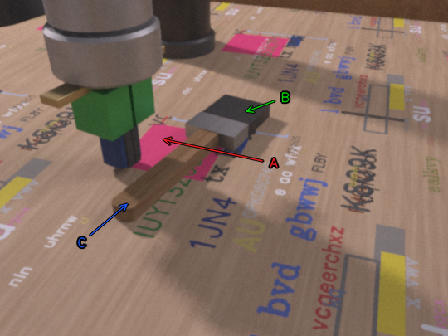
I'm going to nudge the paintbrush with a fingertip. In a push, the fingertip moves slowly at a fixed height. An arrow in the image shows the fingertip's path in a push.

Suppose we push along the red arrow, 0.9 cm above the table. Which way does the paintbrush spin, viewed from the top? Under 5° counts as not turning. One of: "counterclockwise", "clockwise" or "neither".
clockwise
